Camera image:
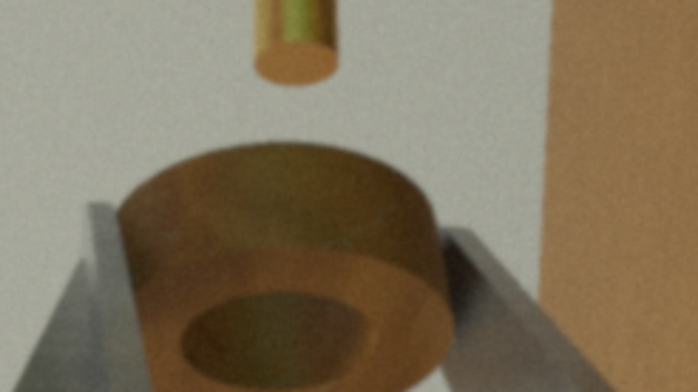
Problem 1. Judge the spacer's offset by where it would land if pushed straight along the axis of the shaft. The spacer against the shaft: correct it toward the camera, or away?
toward the camera
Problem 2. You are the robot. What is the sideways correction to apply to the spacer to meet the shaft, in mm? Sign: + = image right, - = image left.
+2.5 mm
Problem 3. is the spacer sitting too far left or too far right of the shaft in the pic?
too far left
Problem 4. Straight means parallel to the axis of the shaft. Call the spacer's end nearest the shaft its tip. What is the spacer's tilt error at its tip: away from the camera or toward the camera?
The tip is off by 8° away from the camera.
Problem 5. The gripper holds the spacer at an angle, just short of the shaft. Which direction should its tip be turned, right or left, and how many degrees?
Right, 4 degrees
